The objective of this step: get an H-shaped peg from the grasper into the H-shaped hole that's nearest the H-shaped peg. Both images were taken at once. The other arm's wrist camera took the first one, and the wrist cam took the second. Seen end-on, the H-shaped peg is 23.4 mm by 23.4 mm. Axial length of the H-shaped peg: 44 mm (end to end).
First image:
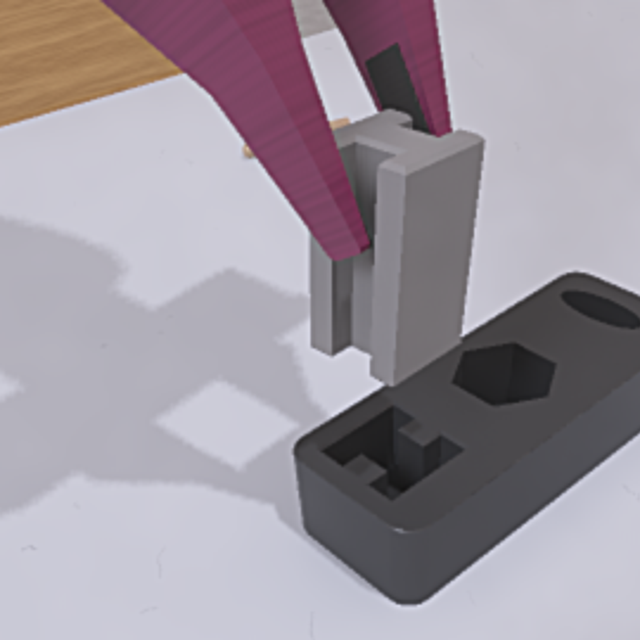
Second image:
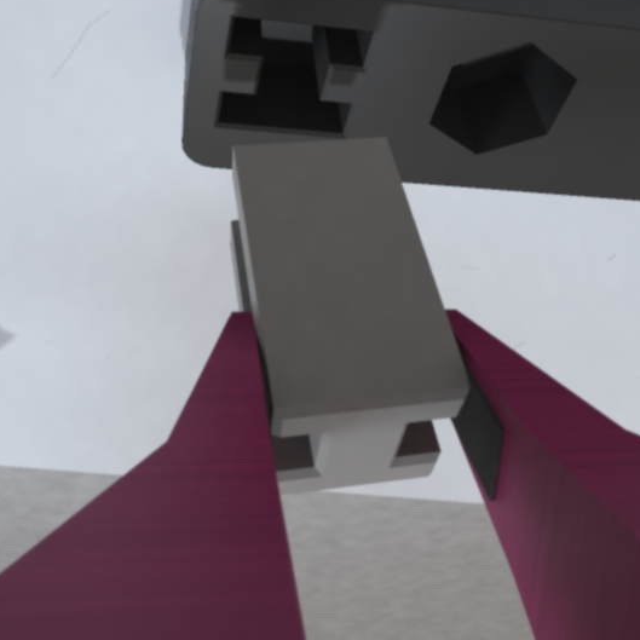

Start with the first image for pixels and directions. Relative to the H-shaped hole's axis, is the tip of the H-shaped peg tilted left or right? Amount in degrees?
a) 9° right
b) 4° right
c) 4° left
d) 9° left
c
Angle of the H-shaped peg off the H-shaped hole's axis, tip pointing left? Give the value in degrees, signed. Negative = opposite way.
+4
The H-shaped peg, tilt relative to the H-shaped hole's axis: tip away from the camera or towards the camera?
towards
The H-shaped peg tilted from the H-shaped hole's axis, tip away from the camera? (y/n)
no
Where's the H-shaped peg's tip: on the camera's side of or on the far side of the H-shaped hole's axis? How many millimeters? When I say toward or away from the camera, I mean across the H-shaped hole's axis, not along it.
far side, 0.6 mm
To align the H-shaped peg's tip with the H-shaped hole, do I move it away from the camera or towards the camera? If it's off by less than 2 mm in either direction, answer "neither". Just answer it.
neither
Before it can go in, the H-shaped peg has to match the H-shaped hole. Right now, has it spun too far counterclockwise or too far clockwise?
counterclockwise
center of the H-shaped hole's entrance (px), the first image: (392, 447)
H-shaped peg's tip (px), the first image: (385, 348)
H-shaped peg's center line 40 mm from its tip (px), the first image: (395, 159)
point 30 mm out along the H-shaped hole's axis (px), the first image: (390, 344)
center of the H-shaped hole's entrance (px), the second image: (292, 81)
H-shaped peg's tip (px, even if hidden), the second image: (303, 189)
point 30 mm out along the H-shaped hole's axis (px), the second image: (305, 201)
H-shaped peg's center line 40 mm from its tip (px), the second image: (355, 419)
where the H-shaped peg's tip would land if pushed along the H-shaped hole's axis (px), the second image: (291, 76)
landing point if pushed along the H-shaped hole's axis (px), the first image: (387, 446)
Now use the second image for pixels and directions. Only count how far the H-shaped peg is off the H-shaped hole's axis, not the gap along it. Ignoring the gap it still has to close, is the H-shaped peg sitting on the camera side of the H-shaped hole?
Yes
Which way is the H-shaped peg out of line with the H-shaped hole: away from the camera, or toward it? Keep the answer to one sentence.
It is out of line toward the camera.
